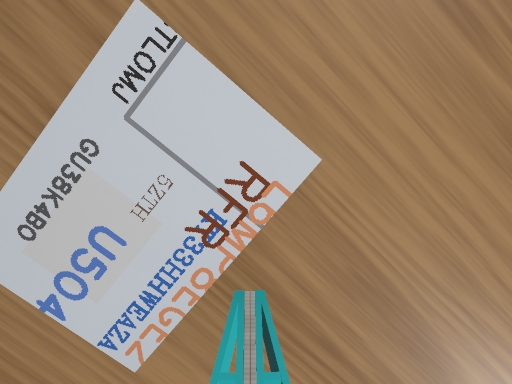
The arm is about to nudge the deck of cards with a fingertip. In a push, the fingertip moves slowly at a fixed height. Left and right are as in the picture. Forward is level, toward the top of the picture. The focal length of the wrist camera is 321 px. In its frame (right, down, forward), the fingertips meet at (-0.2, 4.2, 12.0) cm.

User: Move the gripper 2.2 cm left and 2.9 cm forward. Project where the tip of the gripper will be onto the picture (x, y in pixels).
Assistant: (186, 230)

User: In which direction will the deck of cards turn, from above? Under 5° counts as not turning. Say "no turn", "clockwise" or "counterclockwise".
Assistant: no turn
